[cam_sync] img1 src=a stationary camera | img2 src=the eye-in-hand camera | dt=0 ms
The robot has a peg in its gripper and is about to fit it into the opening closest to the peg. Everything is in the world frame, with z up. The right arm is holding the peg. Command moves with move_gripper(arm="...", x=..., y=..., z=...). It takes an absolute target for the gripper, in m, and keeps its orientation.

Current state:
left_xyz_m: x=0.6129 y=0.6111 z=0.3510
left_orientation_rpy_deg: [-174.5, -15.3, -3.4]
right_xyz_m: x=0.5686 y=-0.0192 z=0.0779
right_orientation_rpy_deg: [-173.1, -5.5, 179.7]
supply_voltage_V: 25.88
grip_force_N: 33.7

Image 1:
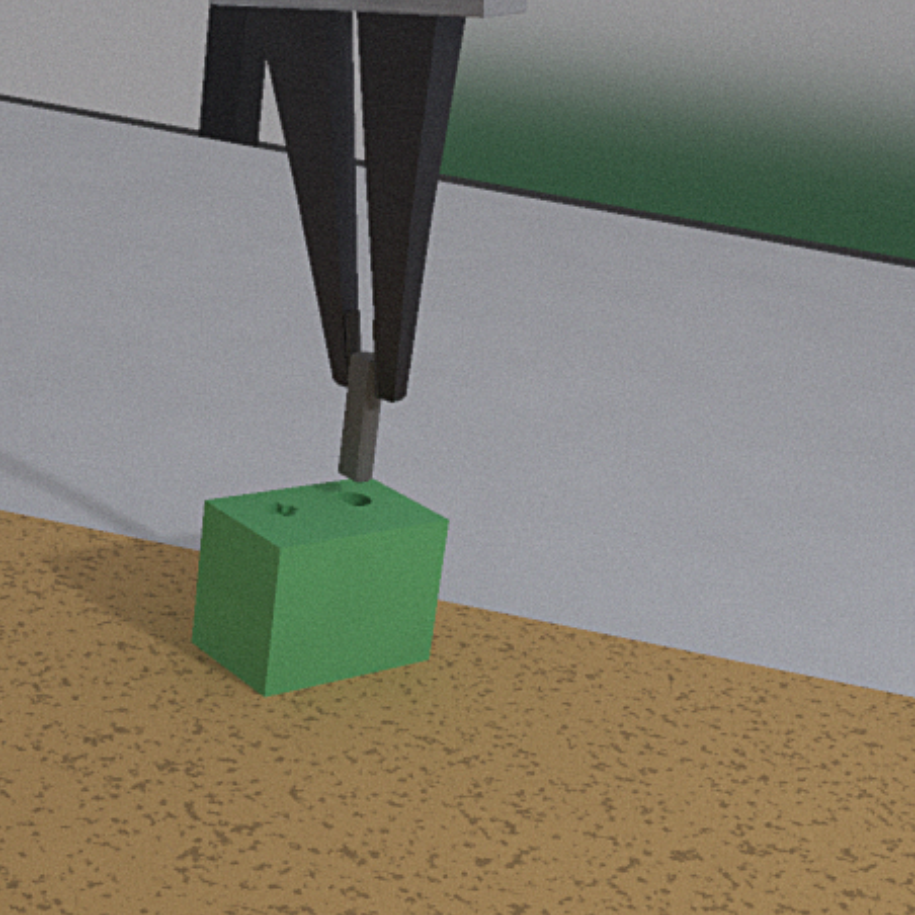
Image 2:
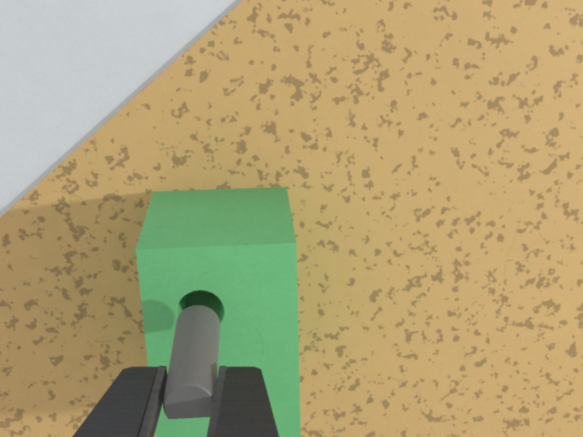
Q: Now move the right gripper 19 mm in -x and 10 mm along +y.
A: move_gripper(arm="right", x=0.5496, y=-0.0092, z=0.0779)
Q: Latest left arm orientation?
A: [-174.5, -15.3, -3.4]
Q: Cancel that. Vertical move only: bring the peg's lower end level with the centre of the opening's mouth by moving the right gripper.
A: move_gripper(arm="right", x=0.5686, y=-0.0192, z=0.0717)
